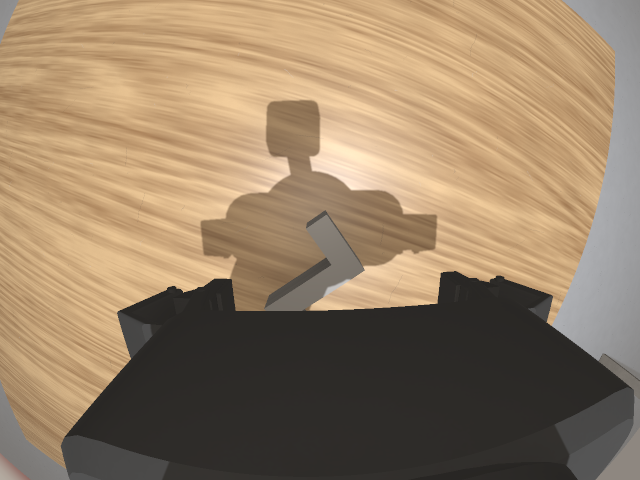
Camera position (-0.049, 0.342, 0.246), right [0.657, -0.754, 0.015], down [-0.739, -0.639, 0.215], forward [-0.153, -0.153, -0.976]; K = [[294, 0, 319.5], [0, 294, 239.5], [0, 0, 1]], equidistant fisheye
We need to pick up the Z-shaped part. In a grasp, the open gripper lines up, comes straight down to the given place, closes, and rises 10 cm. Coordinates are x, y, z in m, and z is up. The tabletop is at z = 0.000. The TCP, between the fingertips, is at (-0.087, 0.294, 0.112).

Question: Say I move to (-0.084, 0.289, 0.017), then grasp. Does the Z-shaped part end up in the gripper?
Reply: Yes

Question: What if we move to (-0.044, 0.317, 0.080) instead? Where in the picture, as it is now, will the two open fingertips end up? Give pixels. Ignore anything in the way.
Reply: (261, 201) and (440, 198)

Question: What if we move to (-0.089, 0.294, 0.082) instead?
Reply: (244, 283) and (417, 277)

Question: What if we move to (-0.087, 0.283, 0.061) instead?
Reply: (266, 279) and (419, 274)

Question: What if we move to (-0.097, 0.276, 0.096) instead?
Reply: (256, 321) and (434, 314)
